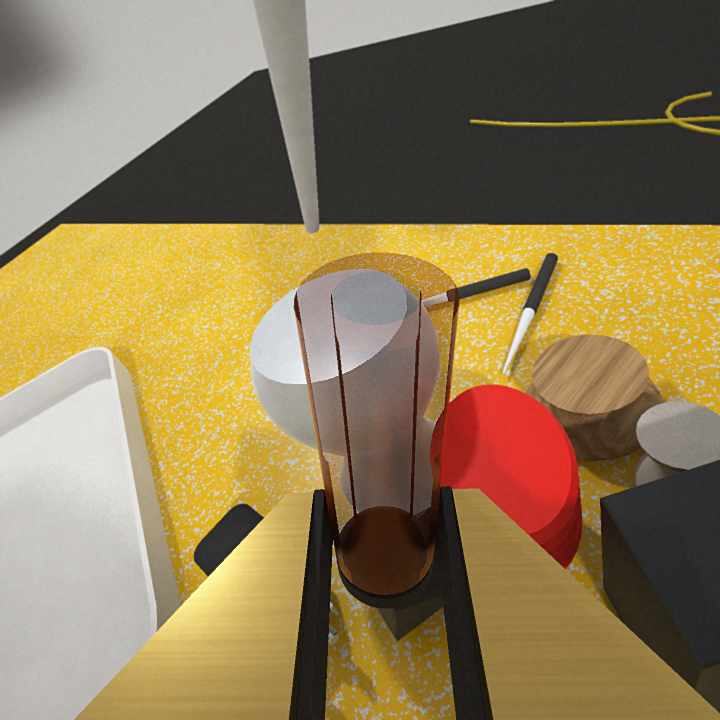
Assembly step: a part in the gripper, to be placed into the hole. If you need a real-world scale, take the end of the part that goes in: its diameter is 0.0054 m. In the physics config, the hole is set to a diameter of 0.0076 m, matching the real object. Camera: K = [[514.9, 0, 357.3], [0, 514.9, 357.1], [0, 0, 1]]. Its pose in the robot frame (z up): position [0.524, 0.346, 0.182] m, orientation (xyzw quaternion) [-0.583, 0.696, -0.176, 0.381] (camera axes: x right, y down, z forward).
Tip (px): [312, 228]
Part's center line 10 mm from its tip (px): [295, 109]
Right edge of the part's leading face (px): [319, 227]
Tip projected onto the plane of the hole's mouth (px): [319, 287]
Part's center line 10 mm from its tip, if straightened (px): [295, 91]

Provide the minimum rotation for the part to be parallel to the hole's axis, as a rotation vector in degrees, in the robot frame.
[0, 14, 4]

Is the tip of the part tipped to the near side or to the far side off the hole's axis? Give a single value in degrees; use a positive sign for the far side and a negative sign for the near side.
15

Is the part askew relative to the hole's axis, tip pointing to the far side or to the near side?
Far side

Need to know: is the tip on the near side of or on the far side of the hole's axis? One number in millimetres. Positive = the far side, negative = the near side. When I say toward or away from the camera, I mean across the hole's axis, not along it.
2.0

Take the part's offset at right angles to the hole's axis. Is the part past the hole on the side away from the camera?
Yes

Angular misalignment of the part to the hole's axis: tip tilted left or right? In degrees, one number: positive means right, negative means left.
0

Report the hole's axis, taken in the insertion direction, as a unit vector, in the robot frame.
[0.00, 0.28, -0.96]

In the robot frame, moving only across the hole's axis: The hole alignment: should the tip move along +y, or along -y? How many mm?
-y, 4.6 mm

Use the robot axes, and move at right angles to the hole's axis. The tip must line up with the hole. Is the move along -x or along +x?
-x

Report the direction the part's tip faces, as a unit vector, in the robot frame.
[0.26, 0.27, -0.93]
